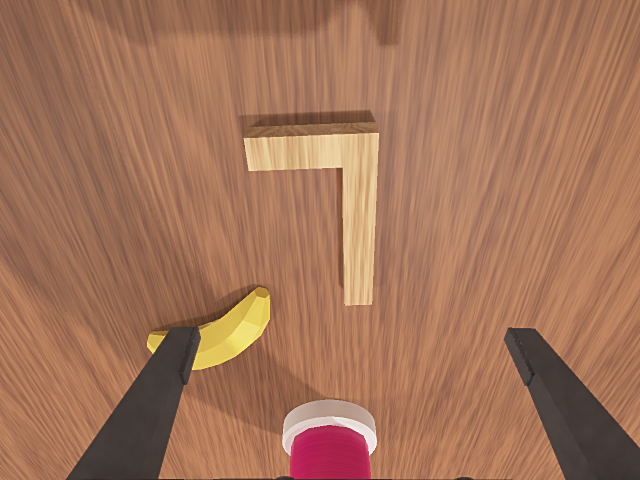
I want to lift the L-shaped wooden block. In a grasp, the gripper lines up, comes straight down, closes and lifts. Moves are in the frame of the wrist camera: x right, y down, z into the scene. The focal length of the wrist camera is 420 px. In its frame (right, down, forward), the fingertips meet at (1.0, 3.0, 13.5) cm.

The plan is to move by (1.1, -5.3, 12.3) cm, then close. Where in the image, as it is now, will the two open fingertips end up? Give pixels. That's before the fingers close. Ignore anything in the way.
(274, 201) and (434, 201)

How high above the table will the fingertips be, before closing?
0.6 cm

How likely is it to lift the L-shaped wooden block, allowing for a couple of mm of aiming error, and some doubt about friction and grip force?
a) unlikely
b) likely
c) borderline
b

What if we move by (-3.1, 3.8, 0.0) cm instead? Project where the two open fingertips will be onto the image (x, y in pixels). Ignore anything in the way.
(102, 451) and (408, 452)

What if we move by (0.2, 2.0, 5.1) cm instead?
(236, 352) and (457, 353)

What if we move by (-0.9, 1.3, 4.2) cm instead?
(206, 340) and (439, 341)

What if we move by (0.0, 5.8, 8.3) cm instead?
(245, 408) and (434, 409)
